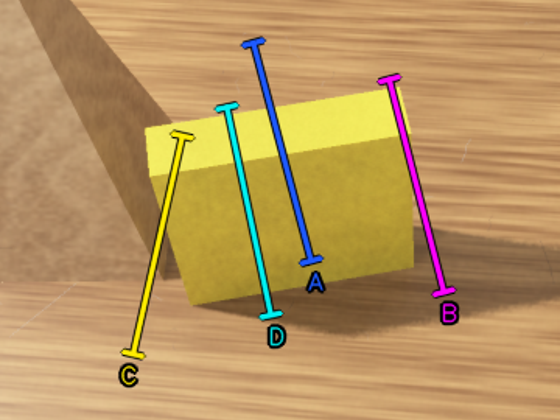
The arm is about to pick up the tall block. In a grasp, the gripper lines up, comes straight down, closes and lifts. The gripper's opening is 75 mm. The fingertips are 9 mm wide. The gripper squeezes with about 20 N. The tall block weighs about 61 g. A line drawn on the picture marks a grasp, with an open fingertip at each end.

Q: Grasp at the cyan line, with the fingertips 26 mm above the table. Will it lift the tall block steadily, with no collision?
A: Yes.
